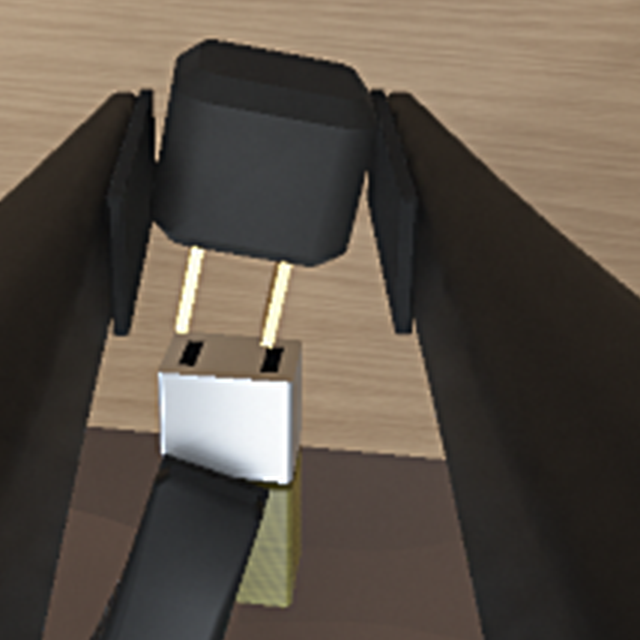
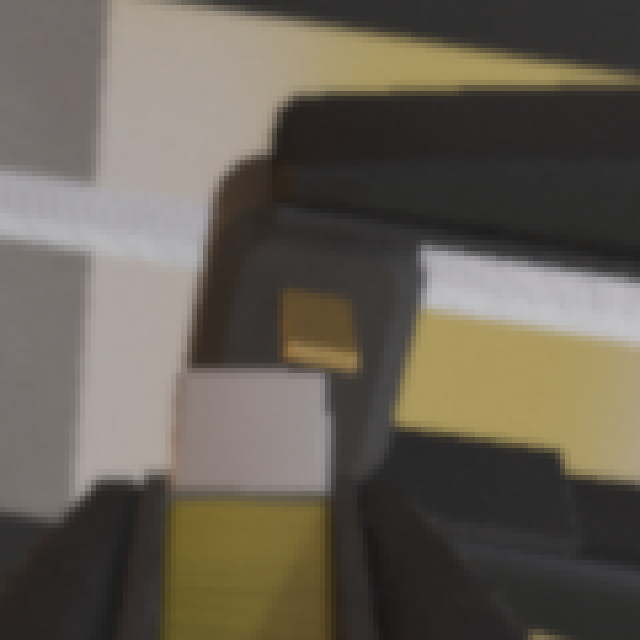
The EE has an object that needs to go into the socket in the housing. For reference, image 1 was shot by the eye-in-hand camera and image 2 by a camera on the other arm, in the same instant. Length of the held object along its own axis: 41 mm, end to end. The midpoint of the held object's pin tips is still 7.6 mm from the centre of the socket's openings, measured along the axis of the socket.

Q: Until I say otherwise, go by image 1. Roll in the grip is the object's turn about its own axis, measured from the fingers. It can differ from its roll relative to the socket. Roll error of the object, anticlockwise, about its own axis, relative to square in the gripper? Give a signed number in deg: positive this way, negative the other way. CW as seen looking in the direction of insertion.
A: +1
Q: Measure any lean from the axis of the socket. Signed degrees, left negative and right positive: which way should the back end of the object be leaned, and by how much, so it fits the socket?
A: -11°
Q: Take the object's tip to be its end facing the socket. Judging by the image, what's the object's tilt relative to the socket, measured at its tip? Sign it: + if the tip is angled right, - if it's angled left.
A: -11°
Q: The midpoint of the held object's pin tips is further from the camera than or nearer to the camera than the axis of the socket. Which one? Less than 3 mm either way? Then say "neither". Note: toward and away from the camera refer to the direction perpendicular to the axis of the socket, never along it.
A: Nearer
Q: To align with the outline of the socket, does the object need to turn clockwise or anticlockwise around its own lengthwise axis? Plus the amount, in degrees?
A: Clockwise, 10°
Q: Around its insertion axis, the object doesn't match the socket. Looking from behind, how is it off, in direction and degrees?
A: Counter-clockwise by 10°
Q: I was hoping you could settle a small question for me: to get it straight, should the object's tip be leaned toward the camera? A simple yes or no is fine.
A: Yes
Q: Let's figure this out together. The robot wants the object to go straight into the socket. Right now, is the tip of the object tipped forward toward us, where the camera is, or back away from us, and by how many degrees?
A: Back away from us, 2 degrees.
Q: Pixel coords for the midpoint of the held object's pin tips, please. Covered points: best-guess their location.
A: [224, 329]
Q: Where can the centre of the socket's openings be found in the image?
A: [231, 356]
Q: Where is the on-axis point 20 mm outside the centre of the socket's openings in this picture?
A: [230, 238]
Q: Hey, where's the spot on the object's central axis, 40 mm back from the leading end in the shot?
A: [278, 77]
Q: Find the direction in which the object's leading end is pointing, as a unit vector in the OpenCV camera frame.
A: [-0.20, 0.92, 0.35]
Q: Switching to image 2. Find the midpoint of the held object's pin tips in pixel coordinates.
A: [307, 424]
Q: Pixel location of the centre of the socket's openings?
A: [249, 472]
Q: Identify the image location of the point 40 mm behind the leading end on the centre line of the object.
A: [296, 285]
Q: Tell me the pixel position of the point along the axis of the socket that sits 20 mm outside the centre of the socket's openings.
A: [250, 352]
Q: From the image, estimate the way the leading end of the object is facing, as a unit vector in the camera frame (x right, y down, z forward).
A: [0.01, 0.45, -0.89]
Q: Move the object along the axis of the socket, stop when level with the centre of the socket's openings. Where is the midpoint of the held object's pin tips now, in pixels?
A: [308, 471]
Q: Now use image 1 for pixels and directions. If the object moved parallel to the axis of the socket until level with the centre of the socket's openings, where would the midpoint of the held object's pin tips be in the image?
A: [224, 374]
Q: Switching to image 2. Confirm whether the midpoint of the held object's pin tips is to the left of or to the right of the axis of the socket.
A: Right
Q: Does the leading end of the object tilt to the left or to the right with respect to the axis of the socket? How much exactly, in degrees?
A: Right, 1°
